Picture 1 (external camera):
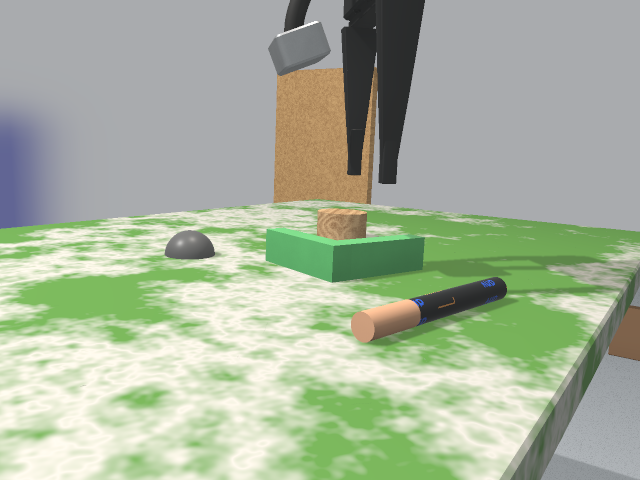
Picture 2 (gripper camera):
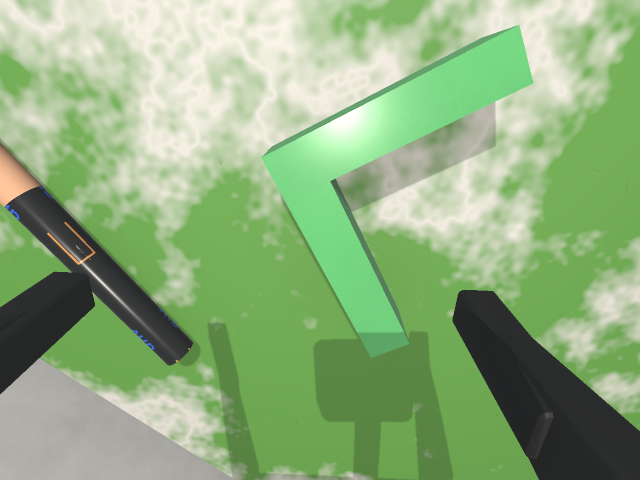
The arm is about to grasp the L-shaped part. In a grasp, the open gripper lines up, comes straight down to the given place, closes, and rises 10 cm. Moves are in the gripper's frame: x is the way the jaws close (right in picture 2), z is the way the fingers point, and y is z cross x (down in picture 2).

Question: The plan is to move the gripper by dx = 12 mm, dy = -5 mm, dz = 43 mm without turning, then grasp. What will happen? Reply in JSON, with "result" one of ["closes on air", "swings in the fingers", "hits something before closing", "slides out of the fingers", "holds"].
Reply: {"result": "closes on air"}

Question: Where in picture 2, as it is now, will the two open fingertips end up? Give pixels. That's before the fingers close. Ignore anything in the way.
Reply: (194, 216) and (449, 227)

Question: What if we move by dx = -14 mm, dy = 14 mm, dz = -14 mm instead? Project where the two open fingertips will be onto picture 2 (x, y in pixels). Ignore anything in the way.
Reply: (12, 371) and (404, 388)
